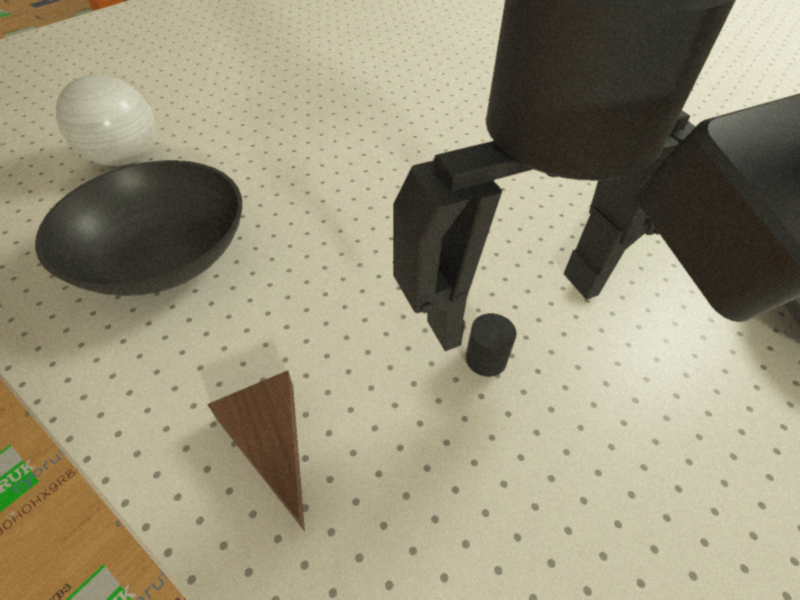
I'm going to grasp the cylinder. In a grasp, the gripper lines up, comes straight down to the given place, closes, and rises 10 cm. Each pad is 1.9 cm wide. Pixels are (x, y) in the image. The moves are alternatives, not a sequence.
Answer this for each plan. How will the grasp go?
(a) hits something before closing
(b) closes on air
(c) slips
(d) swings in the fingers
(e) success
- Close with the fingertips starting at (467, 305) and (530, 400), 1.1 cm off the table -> e
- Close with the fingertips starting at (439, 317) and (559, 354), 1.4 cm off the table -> e
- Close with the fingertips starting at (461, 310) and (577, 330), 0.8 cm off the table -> b
